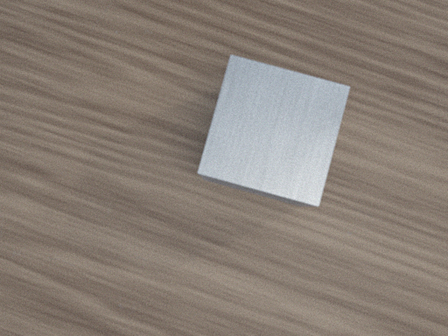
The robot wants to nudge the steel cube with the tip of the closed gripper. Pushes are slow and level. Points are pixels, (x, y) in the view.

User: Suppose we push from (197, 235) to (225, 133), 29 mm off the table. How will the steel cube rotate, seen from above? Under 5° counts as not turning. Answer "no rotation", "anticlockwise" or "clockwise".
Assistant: clockwise
